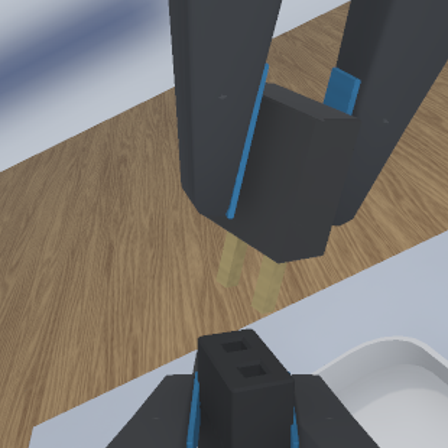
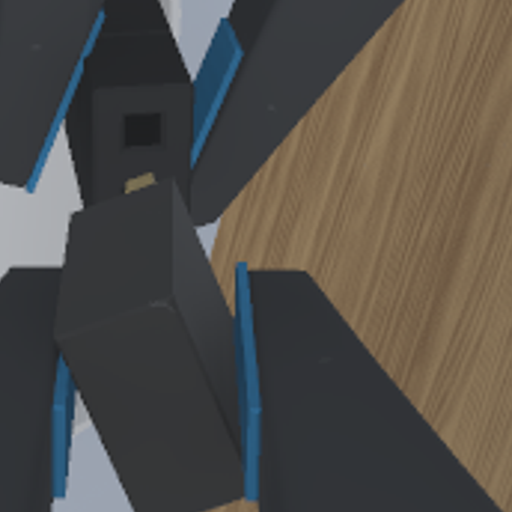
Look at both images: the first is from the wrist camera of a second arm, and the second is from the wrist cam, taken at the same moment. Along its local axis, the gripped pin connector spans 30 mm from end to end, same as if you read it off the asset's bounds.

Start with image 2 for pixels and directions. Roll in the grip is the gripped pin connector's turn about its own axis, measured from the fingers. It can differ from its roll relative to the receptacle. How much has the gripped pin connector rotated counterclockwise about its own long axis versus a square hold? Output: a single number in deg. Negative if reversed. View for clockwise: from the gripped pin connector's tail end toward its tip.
+22
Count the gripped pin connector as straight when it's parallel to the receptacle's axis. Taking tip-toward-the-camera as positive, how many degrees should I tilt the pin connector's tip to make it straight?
10 degrees
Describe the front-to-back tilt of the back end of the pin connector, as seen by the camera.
Leaning toward the camera
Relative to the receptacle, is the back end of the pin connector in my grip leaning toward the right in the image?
No
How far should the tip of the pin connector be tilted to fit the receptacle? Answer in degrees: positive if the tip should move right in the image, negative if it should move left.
-8°
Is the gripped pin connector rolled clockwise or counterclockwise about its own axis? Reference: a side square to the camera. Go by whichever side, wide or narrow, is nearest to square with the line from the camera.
Counterclockwise
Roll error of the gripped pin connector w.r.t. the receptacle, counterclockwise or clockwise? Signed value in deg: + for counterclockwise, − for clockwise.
+22
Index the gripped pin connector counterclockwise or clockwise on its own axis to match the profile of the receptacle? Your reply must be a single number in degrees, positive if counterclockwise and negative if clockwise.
-22
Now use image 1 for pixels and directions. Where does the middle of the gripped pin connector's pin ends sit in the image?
(244, 295)
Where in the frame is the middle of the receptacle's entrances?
(243, 356)
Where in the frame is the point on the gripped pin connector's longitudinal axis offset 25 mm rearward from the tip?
(284, 132)
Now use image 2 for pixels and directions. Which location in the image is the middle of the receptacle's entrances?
(143, 169)
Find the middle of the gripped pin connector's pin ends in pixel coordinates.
(160, 227)
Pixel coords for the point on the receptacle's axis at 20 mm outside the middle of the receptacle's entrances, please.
(181, 295)
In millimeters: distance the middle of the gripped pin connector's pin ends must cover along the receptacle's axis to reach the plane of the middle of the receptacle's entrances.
9.8 mm
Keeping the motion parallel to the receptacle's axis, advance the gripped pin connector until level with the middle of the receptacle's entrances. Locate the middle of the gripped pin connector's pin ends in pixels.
(142, 169)
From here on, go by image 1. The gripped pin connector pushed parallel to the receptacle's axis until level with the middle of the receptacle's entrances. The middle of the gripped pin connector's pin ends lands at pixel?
(243, 356)
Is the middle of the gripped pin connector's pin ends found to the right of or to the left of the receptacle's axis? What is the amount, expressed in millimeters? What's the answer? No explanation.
0.0 mm
